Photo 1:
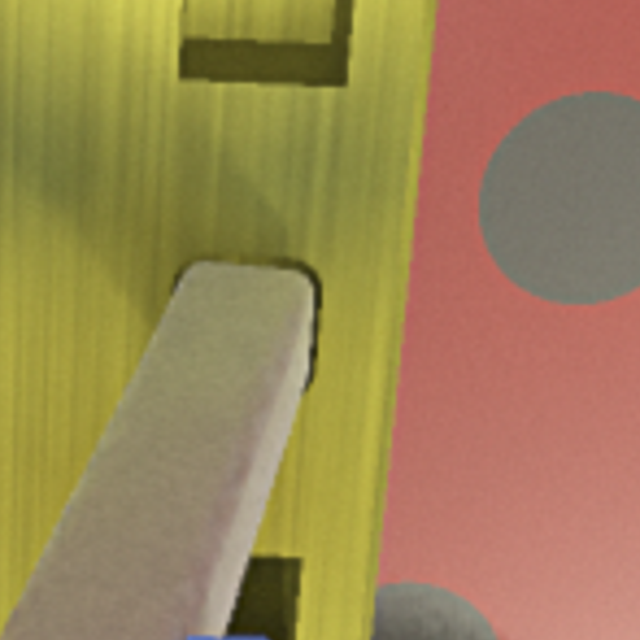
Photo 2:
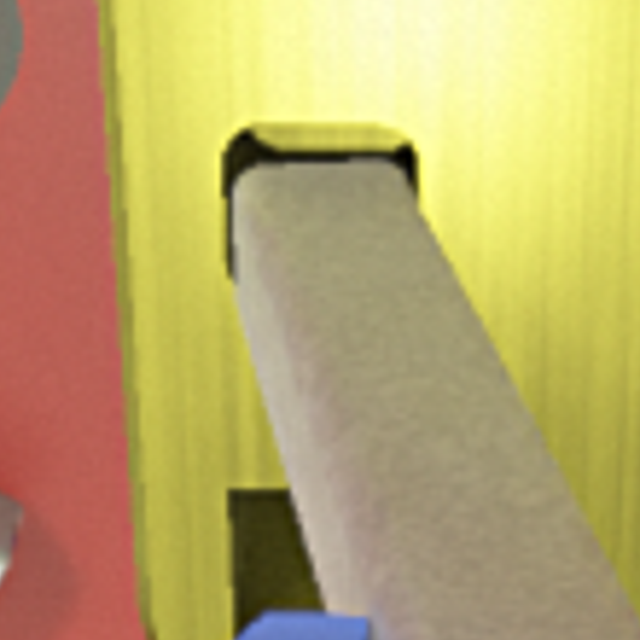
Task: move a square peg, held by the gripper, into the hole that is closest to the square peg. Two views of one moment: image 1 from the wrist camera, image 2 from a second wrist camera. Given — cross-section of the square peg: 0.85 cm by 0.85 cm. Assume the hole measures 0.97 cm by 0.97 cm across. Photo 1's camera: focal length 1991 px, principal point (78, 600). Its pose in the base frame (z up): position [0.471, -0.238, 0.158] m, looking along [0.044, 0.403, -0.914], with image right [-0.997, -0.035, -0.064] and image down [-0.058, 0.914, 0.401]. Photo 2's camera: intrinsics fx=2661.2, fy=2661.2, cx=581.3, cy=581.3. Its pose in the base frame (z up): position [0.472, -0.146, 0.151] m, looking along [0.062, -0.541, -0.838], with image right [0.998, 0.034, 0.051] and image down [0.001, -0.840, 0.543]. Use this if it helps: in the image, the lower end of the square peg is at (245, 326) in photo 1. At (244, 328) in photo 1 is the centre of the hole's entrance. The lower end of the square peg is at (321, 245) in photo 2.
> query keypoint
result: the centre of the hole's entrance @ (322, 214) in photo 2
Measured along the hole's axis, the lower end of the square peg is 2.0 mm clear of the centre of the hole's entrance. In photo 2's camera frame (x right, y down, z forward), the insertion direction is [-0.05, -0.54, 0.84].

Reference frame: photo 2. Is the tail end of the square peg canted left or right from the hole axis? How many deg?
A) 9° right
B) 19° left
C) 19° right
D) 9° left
A
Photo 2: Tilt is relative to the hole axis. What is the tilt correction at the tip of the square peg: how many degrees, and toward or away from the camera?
8° toward the camera
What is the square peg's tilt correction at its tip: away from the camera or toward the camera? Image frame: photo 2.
The tip needs 8° toward the camera.
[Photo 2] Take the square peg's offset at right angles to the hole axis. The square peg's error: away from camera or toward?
Away from the camera.
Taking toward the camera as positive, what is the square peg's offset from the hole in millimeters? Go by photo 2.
-0.7 mm
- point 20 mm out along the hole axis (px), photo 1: (249, 426)
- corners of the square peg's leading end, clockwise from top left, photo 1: (183, 257), (316, 270), (306, 394), (178, 379)
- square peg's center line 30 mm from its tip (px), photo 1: (155, 547)
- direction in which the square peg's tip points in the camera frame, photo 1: [0.23, -0.50, 0.84]
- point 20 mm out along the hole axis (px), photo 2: (308, 414)
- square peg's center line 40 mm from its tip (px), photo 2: (468, 606)
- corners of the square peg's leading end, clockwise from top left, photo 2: (230, 164), (407, 156), (409, 323), (237, 333)
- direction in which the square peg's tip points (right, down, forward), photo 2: [-0.21, -0.43, 0.88]
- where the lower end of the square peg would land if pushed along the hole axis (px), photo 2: (323, 227)
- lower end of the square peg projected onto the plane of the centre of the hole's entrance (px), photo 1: (245, 318)
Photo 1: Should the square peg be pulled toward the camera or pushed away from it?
pushed
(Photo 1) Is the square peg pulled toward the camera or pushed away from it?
pulled
